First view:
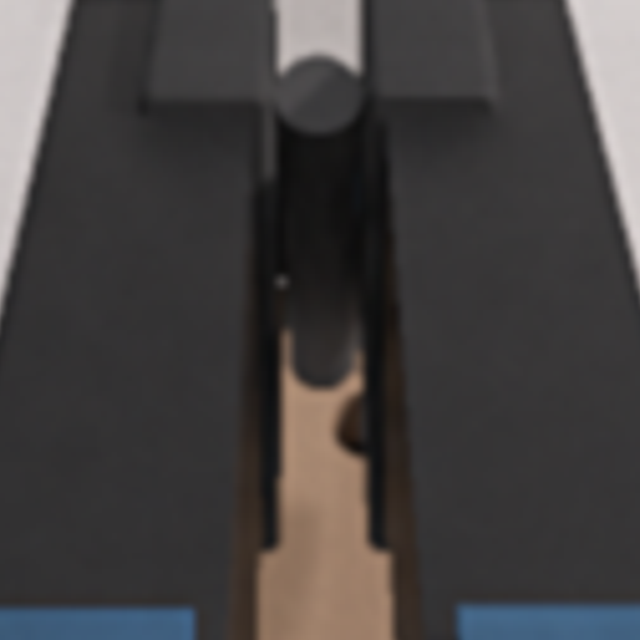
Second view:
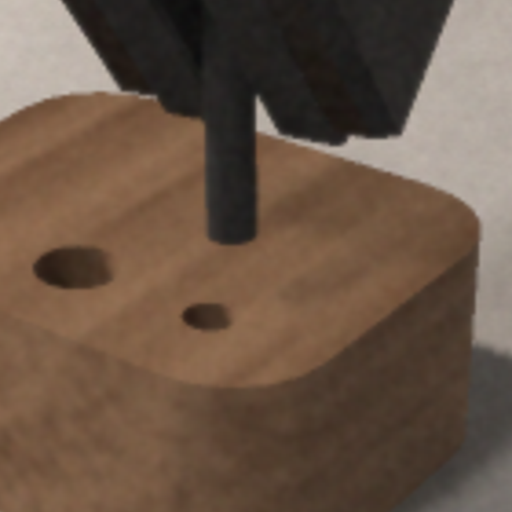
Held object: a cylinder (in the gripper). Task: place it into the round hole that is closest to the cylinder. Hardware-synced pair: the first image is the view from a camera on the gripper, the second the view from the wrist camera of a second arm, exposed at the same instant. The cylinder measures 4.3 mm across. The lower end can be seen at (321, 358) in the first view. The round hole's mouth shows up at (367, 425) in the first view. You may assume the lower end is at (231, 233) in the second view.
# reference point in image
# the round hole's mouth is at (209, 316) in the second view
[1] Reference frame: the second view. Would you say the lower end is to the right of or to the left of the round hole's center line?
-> right

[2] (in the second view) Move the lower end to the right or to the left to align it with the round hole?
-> left

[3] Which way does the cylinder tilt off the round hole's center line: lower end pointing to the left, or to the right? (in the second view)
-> right

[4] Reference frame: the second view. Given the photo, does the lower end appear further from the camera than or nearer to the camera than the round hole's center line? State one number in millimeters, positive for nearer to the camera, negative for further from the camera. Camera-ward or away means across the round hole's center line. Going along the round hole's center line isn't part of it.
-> 2.0

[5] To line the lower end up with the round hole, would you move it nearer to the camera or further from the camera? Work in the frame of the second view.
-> further
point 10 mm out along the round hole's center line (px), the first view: (363, 368)
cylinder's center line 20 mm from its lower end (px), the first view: (320, 226)
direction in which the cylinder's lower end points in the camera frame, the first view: [0.03, 0.50, 0.87]
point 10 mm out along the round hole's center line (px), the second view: (210, 215)
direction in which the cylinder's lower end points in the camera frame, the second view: [0.06, 0.91, 0.41]
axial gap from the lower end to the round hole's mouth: 9.4 mm
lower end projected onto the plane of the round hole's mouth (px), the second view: (230, 329)
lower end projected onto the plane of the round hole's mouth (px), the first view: (327, 411)

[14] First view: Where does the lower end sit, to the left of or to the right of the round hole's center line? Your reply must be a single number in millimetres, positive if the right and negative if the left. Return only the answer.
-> -2.5

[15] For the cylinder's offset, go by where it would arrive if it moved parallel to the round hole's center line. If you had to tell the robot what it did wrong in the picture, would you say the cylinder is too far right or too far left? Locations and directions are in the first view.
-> I'd say it's too far left.
